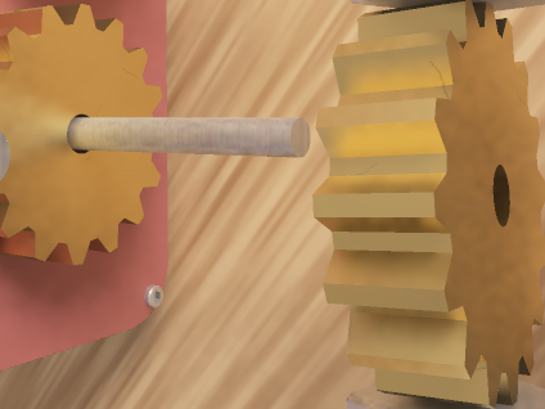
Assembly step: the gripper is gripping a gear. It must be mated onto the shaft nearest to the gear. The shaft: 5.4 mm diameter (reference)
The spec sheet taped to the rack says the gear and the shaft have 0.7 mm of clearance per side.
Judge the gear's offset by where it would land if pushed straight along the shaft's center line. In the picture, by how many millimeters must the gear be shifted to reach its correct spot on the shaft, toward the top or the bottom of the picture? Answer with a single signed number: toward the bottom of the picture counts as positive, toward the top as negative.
-7 mm
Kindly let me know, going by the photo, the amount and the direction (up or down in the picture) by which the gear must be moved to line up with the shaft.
Up, 7 mm
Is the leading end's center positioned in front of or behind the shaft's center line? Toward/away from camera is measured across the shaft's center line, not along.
In front
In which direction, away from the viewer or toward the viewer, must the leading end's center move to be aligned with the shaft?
Away
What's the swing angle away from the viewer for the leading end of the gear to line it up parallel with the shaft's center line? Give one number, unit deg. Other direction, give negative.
3
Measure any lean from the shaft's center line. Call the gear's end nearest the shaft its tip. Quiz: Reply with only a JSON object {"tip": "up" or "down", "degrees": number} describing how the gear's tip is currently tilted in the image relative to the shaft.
{"tip": "down", "degrees": 4}
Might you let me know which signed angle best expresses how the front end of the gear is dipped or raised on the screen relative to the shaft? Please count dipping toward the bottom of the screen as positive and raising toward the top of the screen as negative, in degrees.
+4°
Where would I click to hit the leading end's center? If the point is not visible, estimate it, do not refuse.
(398, 197)
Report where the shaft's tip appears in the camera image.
(300, 137)
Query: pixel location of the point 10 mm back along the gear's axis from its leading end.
(487, 195)
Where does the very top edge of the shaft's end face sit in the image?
(301, 117)
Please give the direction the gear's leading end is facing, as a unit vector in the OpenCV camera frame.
[-0.81, 0.07, 0.58]
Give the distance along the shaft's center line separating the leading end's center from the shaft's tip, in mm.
16 mm
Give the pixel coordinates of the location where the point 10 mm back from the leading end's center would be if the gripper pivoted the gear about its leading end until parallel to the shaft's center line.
(486, 202)
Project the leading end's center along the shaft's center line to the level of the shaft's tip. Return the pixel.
(281, 189)
